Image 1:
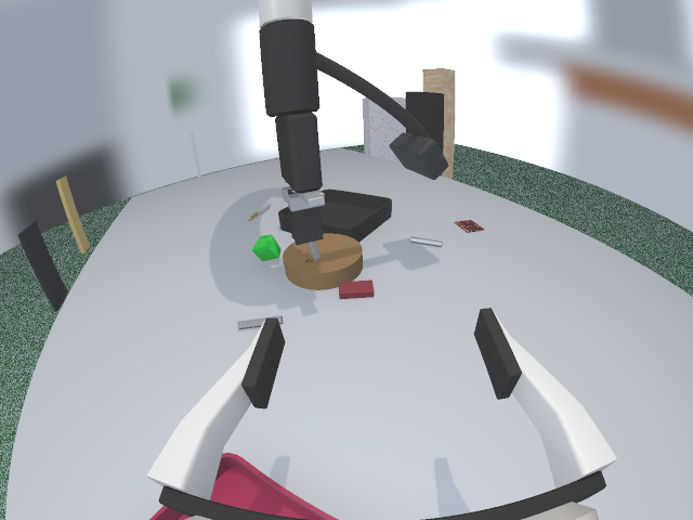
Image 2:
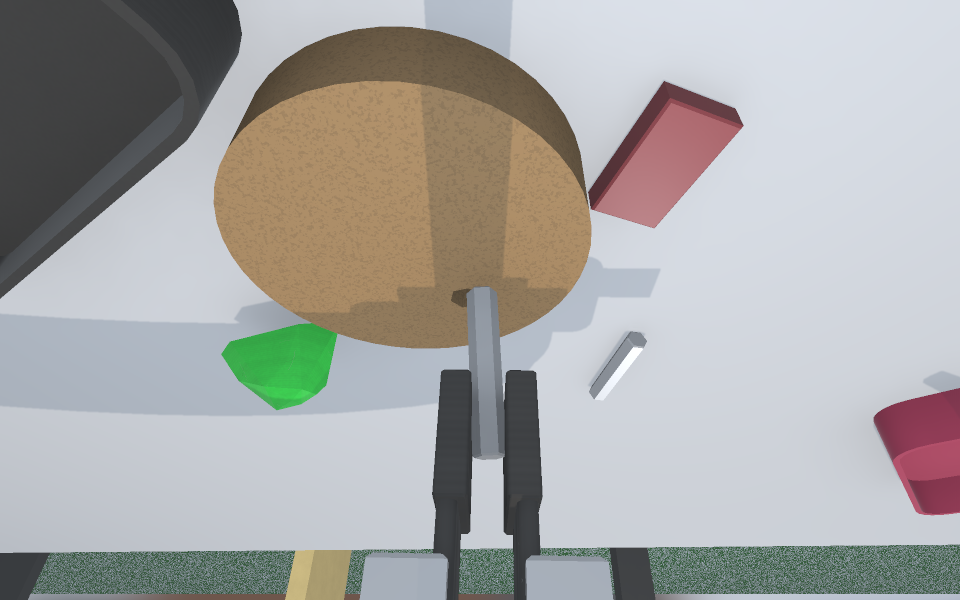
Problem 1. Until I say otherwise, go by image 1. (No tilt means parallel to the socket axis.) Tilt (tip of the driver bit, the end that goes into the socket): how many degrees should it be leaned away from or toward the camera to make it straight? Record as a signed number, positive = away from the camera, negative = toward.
-6°

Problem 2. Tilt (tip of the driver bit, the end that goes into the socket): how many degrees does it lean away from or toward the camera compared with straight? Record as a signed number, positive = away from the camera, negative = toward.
6°

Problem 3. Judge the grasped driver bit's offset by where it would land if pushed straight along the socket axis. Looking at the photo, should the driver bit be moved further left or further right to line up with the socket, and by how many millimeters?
Further left, 8.4 mm

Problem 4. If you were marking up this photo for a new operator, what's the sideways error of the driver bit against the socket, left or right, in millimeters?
Right, 8.4 mm

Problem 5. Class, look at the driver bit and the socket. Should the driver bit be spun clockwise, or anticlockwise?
anticlockwise

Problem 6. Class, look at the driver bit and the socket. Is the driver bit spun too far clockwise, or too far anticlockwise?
clockwise

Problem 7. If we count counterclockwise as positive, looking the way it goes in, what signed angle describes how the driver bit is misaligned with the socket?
-18°

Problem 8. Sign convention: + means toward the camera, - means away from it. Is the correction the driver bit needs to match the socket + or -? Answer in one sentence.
The correction is -.

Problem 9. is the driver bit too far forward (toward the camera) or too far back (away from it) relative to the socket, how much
too far forward, 2.7 mm

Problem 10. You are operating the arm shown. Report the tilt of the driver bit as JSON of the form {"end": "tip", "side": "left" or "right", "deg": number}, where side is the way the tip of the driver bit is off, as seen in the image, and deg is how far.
{"end": "tip", "side": "right", "deg": 12}

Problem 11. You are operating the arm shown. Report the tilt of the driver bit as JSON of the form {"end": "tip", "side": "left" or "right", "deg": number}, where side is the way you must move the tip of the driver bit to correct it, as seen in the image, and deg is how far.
{"end": "tip", "side": "left", "deg": 12}

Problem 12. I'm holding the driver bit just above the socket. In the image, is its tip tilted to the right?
Yes
